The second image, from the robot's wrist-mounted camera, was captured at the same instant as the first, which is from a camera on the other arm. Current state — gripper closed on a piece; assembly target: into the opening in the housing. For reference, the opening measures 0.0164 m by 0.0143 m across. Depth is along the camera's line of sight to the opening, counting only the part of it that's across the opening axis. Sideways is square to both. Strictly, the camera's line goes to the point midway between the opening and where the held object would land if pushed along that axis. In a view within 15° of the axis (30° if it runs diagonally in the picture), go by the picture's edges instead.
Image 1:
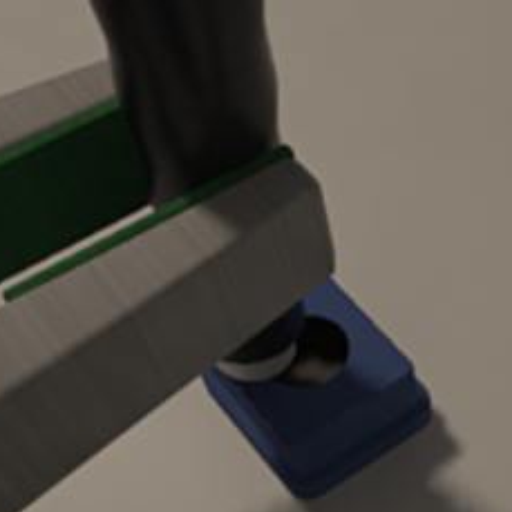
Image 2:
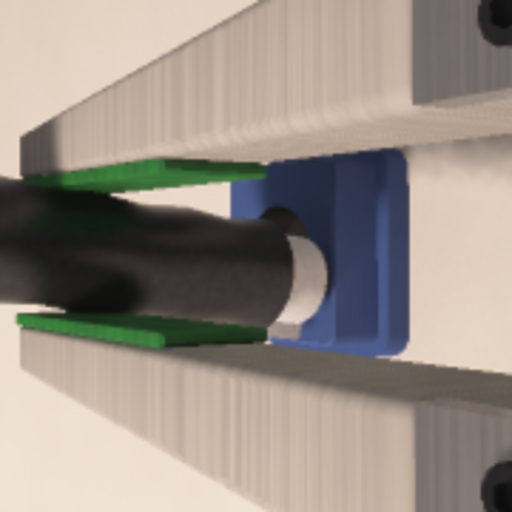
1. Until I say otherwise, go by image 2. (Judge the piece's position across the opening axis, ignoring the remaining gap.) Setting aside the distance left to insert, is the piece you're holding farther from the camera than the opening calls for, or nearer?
Nearer
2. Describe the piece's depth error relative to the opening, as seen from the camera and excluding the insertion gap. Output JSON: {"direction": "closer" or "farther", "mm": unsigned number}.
{"direction": "closer", "mm": 6.1}
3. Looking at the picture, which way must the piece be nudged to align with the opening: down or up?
Up
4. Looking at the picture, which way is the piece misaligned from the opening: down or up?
Down
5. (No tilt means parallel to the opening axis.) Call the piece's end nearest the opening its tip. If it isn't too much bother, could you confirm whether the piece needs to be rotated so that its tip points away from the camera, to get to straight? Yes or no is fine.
Yes
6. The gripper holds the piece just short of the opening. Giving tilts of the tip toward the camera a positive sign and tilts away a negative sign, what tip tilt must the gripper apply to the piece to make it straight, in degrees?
-3°
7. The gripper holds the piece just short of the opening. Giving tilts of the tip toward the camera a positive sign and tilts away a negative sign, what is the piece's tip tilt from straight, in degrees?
+3°
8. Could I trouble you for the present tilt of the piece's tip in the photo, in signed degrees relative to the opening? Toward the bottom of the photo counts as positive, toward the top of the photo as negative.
+7°
